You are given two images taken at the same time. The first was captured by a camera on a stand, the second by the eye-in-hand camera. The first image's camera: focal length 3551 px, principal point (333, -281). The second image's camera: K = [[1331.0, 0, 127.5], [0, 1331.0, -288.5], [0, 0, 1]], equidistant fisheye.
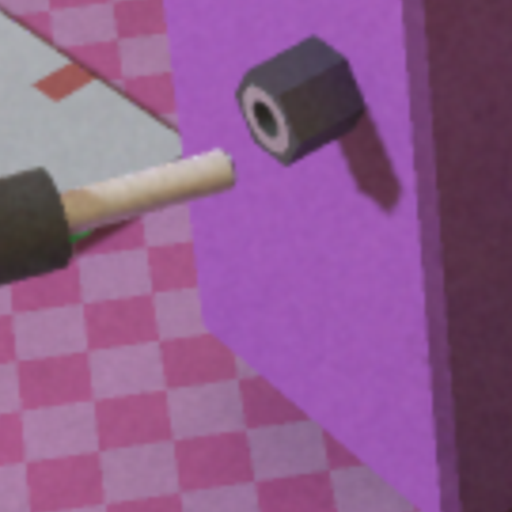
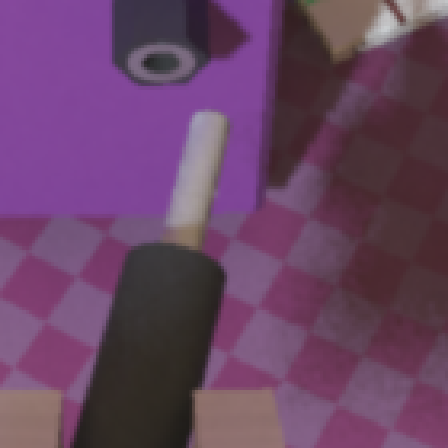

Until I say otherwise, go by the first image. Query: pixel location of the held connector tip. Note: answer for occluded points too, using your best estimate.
(230, 168)

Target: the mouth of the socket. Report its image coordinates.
(266, 119)

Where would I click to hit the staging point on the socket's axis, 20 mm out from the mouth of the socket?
(97, 212)

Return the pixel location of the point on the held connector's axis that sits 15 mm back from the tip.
(82, 209)

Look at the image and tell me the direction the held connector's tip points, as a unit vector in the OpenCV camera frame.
[0.91, -0.20, 0.37]

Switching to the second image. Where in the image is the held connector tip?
(212, 118)

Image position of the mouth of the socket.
(161, 62)

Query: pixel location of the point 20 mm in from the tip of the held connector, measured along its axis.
(170, 288)

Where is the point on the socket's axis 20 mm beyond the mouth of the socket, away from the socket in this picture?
(164, 233)

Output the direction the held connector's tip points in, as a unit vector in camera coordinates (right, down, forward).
[0.23, -0.58, 0.78]

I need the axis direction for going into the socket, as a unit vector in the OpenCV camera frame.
[0.00, -0.66, 0.75]

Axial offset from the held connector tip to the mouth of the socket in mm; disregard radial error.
7.9 mm

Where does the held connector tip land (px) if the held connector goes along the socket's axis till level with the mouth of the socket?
(209, 53)

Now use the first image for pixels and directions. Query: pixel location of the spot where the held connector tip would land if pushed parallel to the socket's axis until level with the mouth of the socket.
(296, 131)

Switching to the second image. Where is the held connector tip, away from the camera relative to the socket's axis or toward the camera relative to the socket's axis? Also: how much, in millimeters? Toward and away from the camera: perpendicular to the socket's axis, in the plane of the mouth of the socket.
1.4 mm toward

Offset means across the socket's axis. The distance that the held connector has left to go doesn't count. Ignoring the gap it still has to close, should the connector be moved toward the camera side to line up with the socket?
No

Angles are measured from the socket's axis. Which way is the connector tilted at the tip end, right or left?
Right
